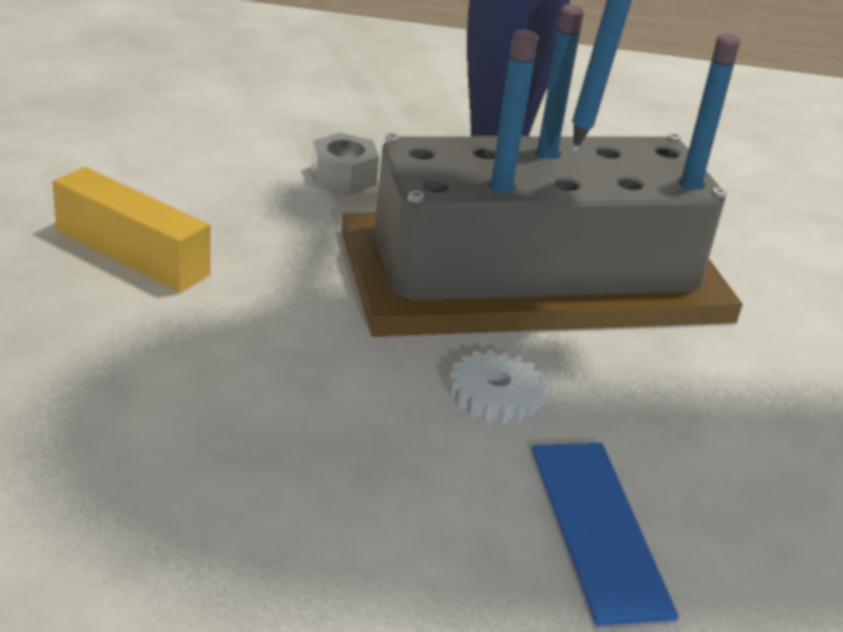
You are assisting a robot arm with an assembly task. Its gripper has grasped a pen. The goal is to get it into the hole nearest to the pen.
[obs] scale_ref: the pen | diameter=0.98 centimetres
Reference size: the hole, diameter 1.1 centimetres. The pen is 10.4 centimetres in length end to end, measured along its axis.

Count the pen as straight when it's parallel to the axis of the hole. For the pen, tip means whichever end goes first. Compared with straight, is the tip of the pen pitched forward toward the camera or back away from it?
The tip is pitched forward toward the camera.
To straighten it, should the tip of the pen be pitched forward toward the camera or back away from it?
The tip should be pitched back away from the camera.
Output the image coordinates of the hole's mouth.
(566, 183)
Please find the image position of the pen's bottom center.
(574, 151)
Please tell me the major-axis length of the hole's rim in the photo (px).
25
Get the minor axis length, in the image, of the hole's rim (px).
12
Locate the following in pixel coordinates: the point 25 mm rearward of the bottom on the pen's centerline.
(590, 98)
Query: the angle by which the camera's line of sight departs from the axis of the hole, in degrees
63
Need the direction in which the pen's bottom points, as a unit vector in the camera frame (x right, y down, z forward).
[-0.19, 0.82, 0.54]
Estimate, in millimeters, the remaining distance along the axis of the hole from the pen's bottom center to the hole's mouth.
15.8 mm
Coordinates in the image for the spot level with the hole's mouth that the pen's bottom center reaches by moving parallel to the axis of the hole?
(568, 184)
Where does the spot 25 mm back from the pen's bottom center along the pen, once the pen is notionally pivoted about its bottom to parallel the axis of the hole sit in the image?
(585, 97)
